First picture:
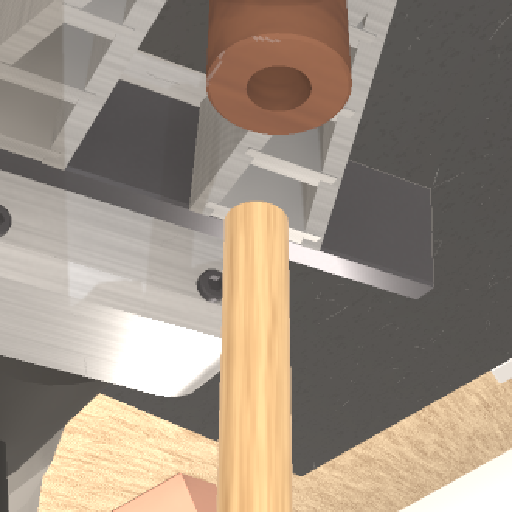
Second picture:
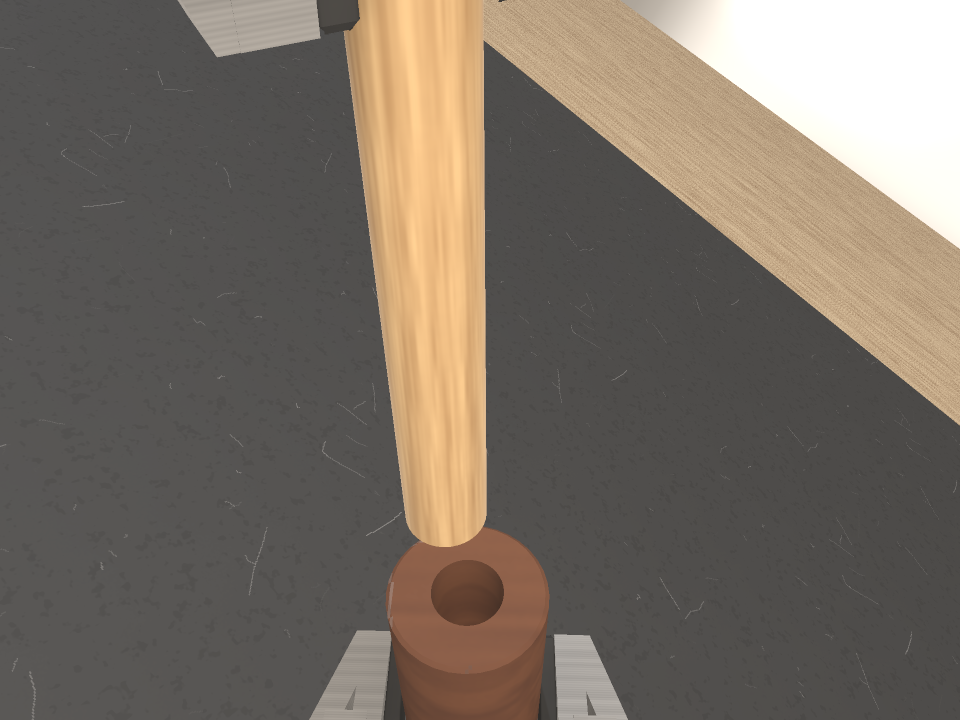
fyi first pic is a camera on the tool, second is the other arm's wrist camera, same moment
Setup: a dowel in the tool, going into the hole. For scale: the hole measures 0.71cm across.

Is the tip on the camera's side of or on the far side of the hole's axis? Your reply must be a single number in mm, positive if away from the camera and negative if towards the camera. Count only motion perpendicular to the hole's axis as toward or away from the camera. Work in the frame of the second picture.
-2.7
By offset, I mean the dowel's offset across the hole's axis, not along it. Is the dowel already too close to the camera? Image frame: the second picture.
Yes
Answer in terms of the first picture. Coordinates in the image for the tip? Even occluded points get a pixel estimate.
(256, 215)
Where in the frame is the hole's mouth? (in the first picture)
(278, 88)
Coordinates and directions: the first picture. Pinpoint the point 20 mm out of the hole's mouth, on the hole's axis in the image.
(280, 236)
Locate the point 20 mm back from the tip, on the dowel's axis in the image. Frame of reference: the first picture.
(255, 391)
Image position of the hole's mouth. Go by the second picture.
(467, 591)
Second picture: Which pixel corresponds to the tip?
(446, 517)
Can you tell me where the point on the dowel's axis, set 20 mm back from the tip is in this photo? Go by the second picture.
(433, 327)
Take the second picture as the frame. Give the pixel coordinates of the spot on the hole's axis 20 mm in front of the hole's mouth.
(462, 458)
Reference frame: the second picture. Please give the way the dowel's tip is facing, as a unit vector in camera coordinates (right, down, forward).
[0.01, 0.73, 0.68]
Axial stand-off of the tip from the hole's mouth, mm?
16.0 mm
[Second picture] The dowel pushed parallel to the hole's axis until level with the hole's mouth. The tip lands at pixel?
(453, 618)
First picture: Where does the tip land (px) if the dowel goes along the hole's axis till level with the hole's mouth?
(256, 100)
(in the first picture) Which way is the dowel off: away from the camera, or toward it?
away
